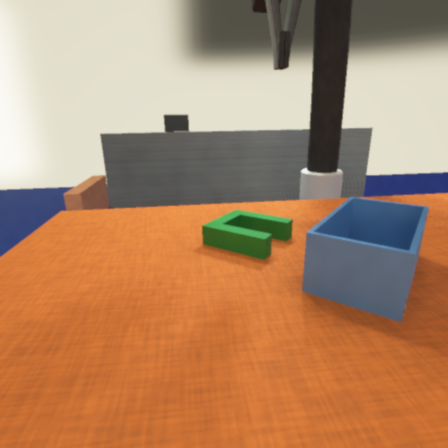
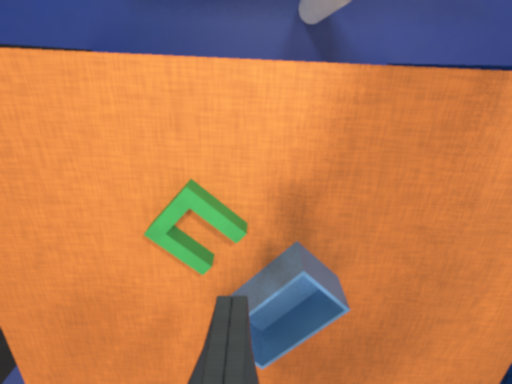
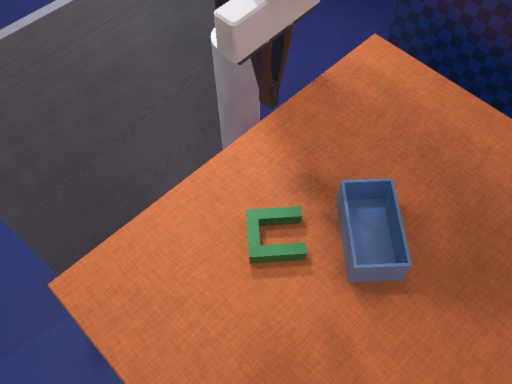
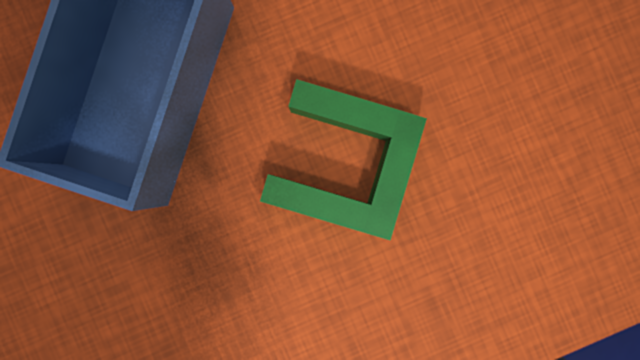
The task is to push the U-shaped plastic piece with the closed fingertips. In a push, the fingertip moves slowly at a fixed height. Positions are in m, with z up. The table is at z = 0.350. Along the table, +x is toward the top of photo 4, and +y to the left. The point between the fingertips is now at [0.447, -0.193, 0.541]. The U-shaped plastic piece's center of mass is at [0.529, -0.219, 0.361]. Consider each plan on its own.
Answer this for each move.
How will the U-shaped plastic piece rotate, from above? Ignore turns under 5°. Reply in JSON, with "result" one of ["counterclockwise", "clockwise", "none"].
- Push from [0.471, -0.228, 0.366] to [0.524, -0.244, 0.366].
{"result": "counterclockwise"}
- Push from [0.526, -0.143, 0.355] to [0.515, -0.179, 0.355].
{"result": "counterclockwise"}
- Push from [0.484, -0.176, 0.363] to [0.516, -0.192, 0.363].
{"result": "clockwise"}
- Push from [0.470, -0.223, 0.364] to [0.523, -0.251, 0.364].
{"result": "counterclockwise"}
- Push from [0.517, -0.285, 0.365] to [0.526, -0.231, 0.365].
{"result": "none"}
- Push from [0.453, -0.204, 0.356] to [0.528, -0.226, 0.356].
{"result": "counterclockwise"}
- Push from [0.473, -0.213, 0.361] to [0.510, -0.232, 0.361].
{"result": "counterclockwise"}
